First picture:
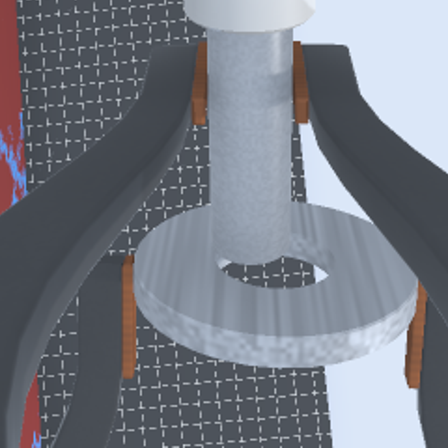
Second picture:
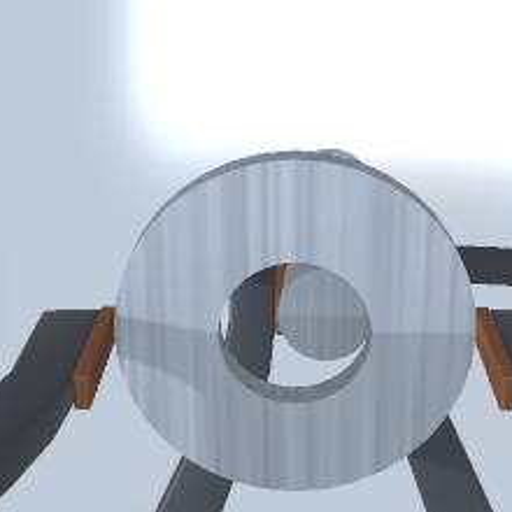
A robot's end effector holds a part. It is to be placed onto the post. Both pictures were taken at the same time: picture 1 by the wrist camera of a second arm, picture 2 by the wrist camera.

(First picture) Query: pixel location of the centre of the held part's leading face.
(275, 257)
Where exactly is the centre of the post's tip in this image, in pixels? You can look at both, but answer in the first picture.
(250, 240)
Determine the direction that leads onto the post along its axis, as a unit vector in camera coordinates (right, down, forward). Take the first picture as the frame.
[-0.01, -0.94, -0.34]
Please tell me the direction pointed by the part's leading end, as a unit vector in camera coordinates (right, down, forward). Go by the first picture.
[0.03, -0.98, -0.21]
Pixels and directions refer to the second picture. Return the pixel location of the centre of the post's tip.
(325, 315)
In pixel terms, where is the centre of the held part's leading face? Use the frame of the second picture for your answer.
(295, 319)
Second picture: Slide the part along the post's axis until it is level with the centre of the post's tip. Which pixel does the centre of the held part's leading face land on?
(295, 312)
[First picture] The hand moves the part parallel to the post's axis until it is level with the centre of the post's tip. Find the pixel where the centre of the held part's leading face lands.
(275, 239)
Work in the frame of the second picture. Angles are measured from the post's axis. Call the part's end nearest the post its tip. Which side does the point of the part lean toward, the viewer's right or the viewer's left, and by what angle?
The viewer's left, 3°
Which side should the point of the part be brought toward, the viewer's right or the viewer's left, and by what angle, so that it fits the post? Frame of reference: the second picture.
The viewer's right, 3°
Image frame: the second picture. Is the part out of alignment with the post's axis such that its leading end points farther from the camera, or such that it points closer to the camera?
closer
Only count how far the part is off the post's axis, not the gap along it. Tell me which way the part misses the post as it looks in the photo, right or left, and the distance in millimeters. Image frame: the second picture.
Left, 4 millimeters
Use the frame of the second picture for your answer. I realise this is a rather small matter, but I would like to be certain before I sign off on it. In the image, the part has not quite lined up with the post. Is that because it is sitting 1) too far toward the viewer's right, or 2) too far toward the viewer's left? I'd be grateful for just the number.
2
